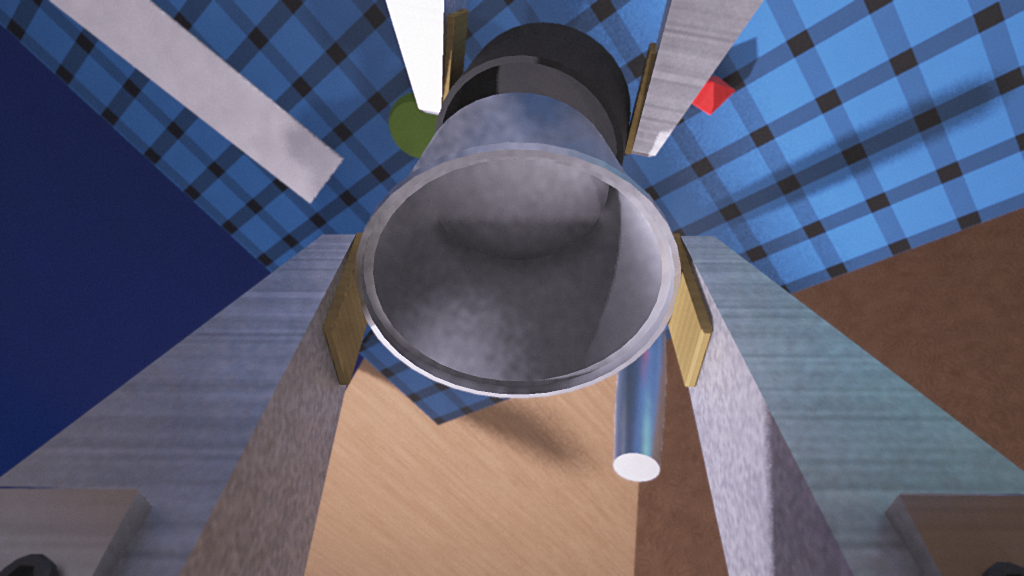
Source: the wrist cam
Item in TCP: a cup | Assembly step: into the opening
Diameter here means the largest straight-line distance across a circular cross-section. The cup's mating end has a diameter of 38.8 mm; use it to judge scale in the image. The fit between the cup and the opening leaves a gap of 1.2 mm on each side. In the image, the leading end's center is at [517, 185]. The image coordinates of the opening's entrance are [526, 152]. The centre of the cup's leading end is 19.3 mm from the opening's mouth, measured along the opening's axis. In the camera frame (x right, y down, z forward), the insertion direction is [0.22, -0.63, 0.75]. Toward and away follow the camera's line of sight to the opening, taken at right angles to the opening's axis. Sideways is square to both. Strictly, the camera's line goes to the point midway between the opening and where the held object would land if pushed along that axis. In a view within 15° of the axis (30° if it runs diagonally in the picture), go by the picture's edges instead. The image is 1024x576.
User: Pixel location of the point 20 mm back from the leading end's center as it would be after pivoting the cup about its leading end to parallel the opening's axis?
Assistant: [493, 241]
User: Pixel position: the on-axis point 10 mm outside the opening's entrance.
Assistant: [517, 173]
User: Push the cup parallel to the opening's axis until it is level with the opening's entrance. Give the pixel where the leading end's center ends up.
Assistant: [535, 143]
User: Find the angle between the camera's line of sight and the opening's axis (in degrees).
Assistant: 29
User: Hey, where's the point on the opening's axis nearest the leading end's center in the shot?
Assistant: [507, 195]
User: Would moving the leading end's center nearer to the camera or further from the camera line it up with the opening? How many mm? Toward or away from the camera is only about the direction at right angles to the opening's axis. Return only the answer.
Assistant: 3 mm further
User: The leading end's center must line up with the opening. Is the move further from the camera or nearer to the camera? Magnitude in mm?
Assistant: 3 mm further
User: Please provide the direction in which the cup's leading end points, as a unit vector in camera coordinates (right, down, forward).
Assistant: [0.01, -0.65, 0.76]
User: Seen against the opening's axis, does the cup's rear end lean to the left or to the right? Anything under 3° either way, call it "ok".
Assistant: Right
